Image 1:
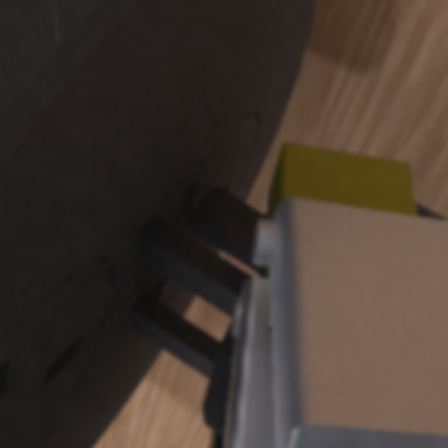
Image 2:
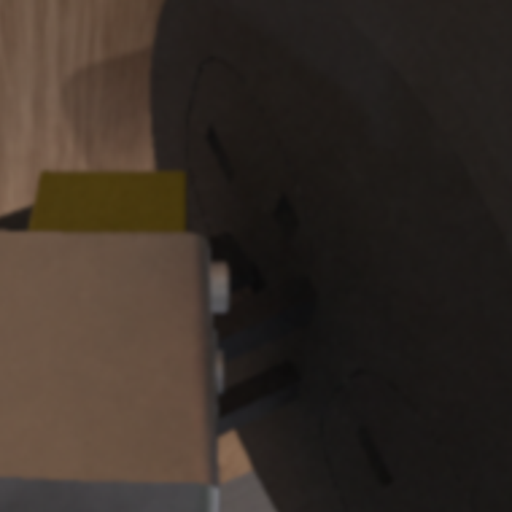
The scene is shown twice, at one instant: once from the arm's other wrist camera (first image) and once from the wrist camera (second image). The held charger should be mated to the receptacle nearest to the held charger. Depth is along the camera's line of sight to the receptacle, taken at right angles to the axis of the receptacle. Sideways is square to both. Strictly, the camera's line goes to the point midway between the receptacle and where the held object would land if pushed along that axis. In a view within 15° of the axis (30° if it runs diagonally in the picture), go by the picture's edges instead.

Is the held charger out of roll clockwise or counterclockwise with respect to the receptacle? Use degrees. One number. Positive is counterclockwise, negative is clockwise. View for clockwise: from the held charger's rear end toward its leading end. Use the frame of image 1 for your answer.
15
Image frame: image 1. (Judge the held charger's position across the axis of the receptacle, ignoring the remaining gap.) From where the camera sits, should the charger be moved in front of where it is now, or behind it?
behind
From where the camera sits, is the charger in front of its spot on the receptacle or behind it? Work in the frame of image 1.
in front
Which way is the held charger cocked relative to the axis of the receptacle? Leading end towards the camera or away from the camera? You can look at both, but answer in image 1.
away
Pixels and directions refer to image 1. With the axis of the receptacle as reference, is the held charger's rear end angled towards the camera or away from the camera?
towards
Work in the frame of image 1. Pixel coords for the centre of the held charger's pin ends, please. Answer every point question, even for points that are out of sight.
[175, 235]
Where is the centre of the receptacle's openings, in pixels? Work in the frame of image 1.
[199, 219]
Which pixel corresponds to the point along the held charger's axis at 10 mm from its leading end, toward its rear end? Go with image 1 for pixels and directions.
[226, 268]
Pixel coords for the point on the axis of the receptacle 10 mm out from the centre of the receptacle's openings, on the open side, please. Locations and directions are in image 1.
[248, 247]
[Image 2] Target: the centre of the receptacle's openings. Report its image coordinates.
[241, 196]
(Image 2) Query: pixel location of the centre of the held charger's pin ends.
[267, 292]
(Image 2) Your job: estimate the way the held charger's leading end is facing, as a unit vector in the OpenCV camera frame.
[0.89, -0.29, 0.35]
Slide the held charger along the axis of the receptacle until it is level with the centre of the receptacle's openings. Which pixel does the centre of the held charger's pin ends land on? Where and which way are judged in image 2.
[272, 290]
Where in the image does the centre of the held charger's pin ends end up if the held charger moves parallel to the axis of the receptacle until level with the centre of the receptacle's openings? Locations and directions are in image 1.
[170, 232]
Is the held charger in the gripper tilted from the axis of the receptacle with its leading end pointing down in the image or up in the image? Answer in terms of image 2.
up
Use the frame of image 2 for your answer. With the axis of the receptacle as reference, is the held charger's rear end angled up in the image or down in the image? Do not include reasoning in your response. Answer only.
down
